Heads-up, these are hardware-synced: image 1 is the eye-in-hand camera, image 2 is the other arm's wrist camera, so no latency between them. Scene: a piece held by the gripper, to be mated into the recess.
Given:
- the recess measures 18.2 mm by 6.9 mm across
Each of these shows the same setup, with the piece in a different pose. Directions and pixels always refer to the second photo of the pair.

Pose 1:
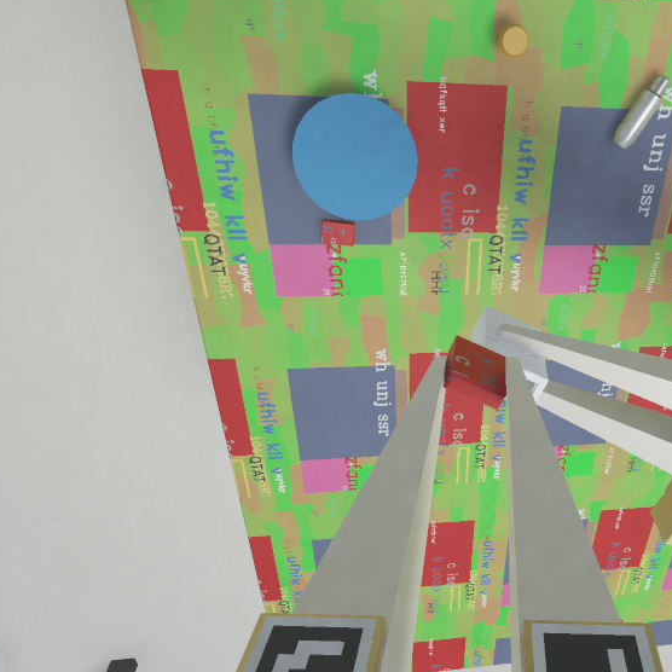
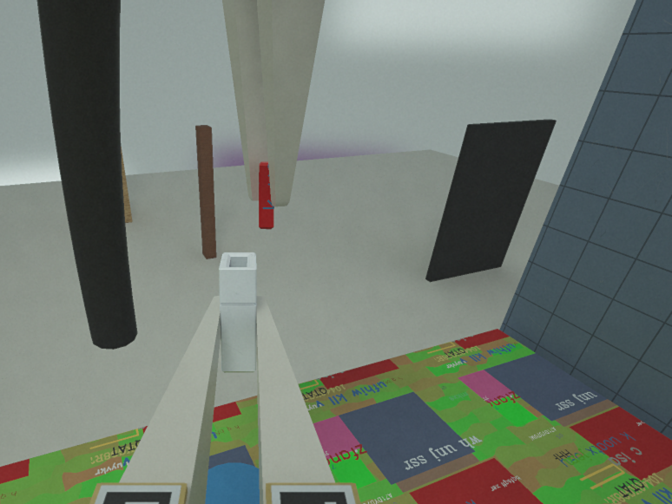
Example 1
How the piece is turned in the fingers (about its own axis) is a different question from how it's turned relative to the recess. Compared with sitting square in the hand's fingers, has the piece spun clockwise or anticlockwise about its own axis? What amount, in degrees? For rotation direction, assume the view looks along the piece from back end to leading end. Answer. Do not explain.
Clockwise, 25°
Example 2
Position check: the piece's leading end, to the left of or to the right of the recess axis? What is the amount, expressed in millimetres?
Right, 11.0 mm
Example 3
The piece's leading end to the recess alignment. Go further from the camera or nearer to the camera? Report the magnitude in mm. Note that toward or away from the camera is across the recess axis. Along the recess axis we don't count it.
Nearer, 16.8 mm
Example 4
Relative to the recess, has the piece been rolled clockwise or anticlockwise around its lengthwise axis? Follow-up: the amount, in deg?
Clockwise, 1°
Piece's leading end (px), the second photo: (265, 225)
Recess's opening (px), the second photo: (238, 260)
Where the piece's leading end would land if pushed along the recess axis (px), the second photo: (265, 250)

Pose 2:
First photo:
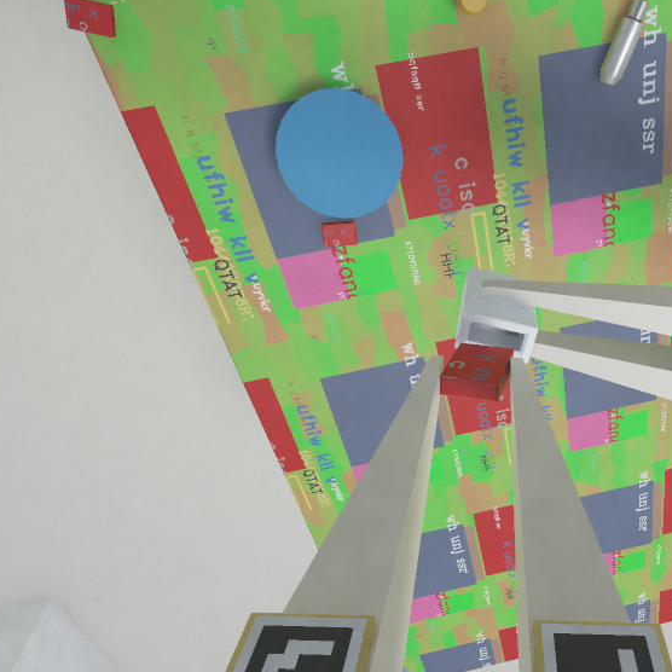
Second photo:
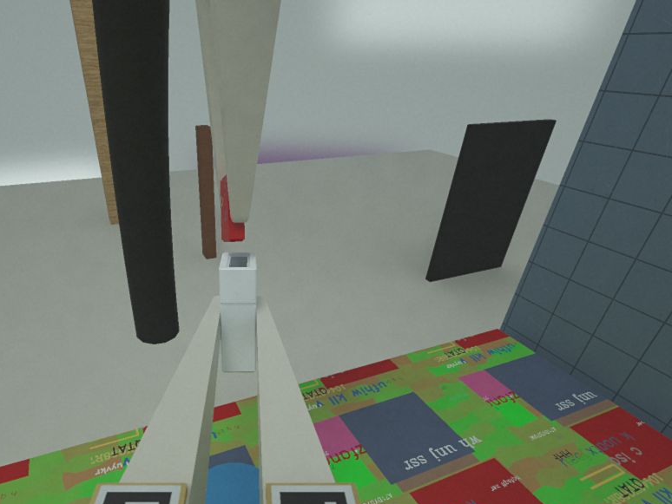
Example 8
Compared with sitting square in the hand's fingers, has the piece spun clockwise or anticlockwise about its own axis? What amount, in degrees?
0°
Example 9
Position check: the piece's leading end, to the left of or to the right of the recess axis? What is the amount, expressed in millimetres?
Left, 2.2 mm
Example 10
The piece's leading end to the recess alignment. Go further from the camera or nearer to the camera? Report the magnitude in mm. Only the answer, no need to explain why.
Nearer, 2.2 mm
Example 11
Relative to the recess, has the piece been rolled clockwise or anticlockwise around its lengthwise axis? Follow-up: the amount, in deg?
Anticlockwise, 13°
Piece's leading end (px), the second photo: (232, 241)
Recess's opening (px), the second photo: (238, 260)
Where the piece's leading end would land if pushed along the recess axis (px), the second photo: (232, 258)

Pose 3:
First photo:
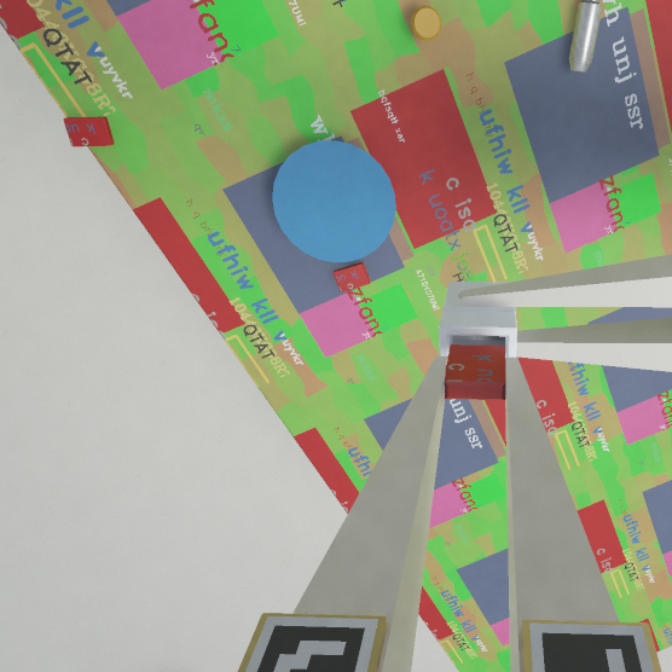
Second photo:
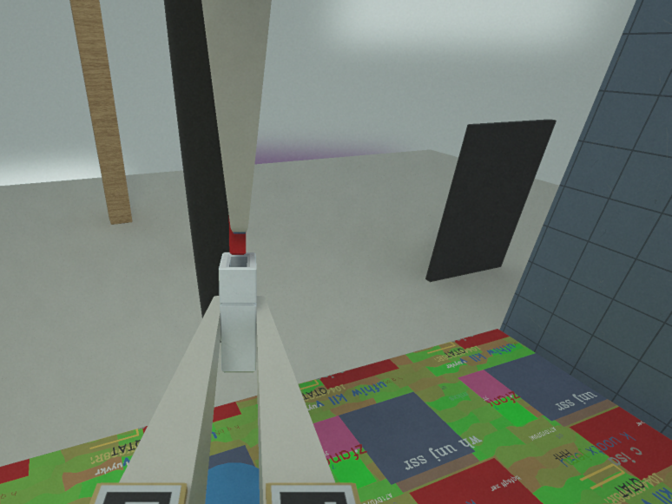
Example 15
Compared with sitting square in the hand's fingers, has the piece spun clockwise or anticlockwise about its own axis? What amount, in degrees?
0°
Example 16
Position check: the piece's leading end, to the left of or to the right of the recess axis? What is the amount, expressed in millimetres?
0.0 mm
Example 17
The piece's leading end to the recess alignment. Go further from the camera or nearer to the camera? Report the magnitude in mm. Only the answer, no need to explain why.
0.0 mm
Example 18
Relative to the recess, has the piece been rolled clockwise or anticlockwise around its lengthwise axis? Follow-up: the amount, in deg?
0°
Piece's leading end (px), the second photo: (238, 250)
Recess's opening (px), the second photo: (238, 260)
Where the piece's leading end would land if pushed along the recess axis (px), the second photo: (238, 260)

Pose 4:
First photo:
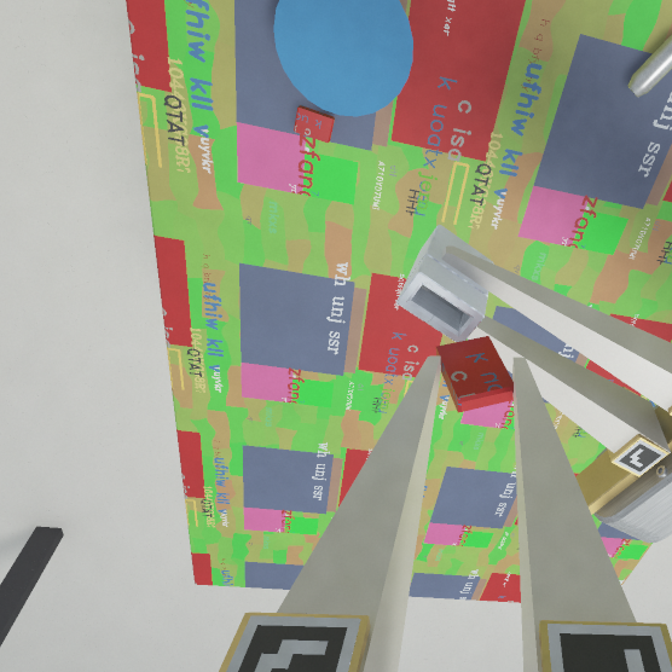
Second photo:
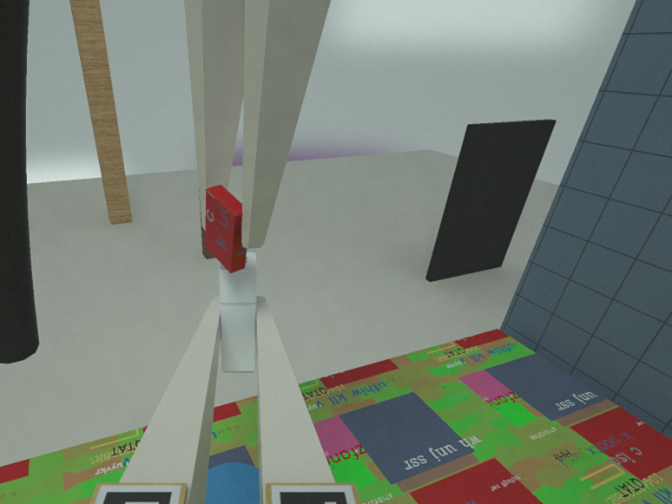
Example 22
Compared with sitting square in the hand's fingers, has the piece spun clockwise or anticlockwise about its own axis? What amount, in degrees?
Clockwise, 1°
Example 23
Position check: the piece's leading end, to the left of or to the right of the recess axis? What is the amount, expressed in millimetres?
Left, 5.3 mm
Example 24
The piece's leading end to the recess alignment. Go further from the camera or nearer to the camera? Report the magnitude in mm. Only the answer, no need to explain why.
Further, 11.8 mm
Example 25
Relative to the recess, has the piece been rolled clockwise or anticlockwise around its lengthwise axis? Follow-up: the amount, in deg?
Anticlockwise, 35°
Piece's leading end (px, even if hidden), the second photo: (224, 258)
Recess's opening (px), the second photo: (238, 260)
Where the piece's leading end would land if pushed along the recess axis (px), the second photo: (224, 268)

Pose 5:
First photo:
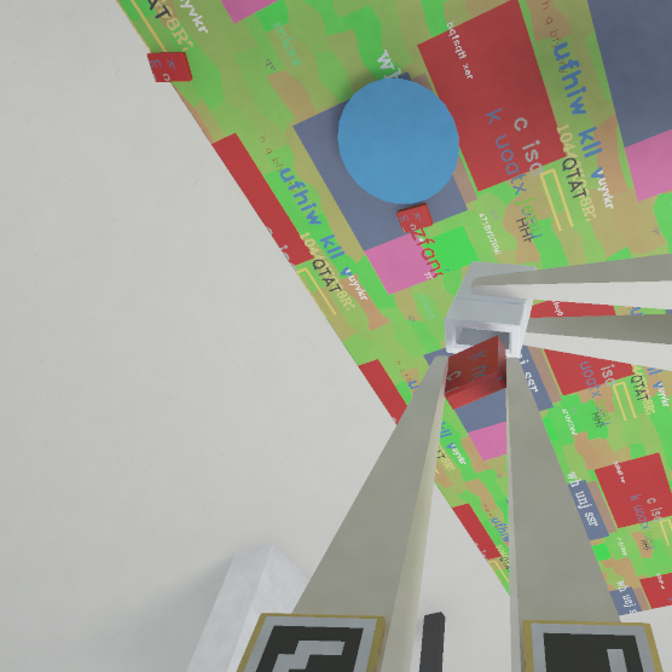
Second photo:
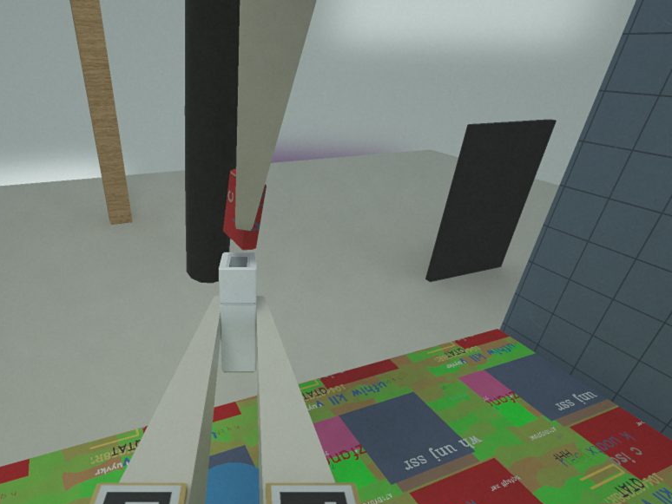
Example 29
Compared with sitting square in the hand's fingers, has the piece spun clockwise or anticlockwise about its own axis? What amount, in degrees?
Anticlockwise, 27°
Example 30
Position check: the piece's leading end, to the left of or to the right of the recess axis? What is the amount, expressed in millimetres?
Right, 0.2 mm
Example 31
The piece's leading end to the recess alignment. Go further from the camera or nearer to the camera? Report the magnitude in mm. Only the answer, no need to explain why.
Further, 0.1 mm
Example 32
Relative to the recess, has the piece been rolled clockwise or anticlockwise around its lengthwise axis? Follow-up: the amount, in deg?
Anticlockwise, 27°
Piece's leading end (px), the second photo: (238, 241)
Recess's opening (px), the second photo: (238, 260)
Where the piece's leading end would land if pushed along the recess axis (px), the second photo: (238, 260)
